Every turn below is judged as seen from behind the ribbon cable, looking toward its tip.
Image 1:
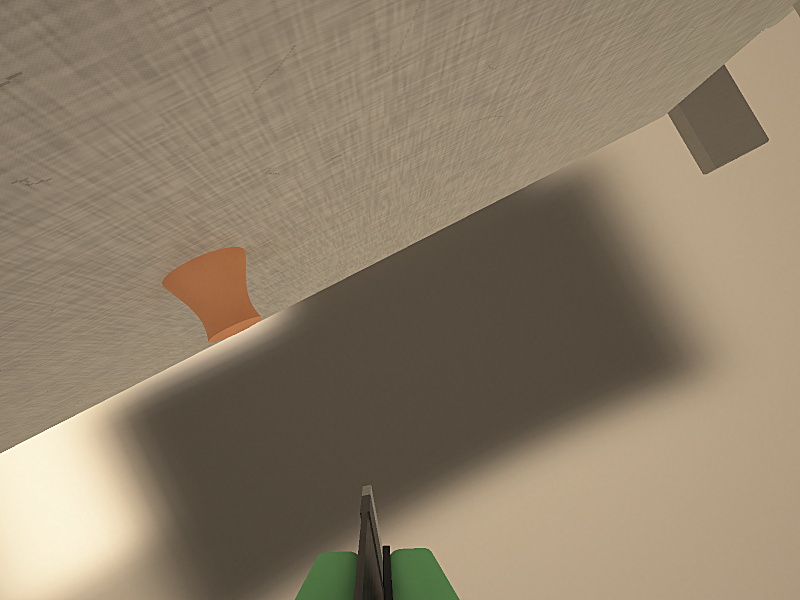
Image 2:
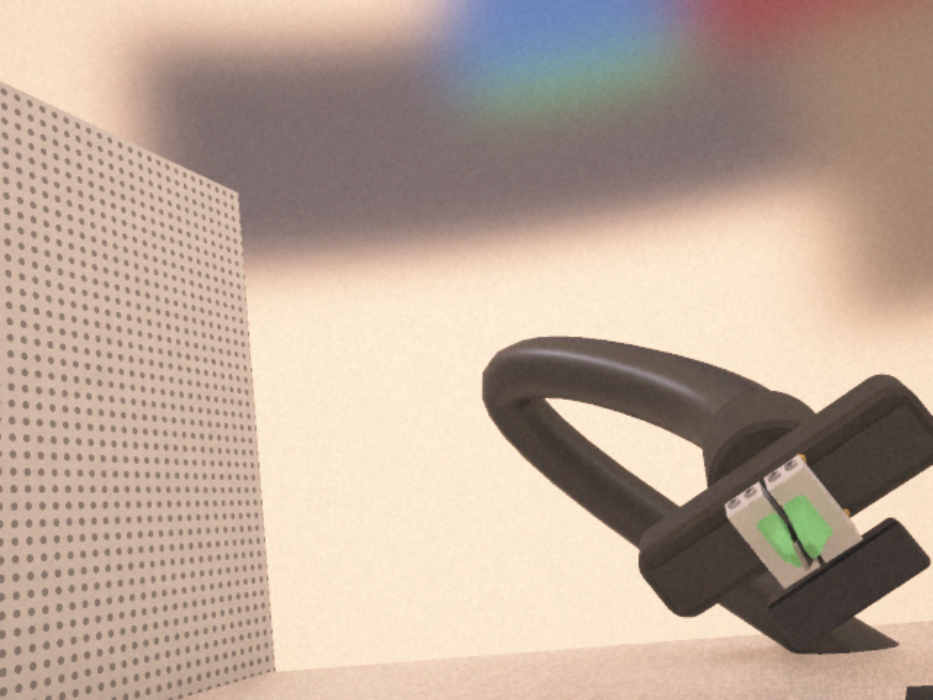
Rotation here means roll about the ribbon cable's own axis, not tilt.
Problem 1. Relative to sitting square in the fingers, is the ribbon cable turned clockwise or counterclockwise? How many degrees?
10 degrees counterclockwise
